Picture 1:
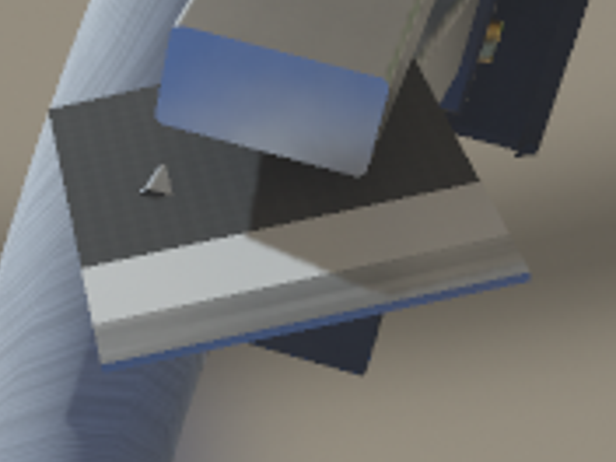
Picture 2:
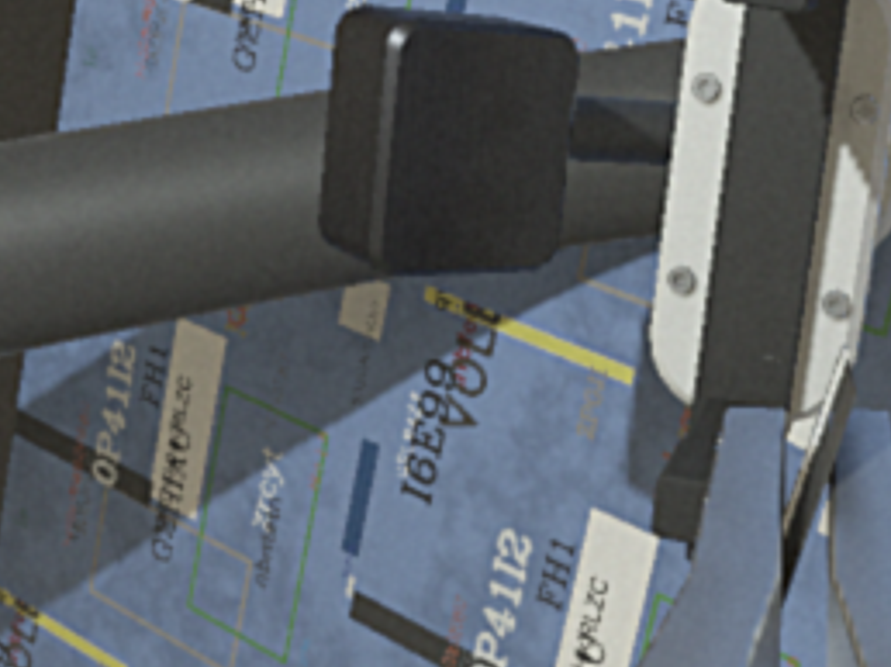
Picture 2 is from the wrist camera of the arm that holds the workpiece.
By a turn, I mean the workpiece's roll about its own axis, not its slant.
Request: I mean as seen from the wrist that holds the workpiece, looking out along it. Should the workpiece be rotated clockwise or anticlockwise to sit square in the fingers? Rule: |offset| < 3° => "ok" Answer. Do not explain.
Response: anticlockwise

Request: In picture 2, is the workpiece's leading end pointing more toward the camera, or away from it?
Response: away
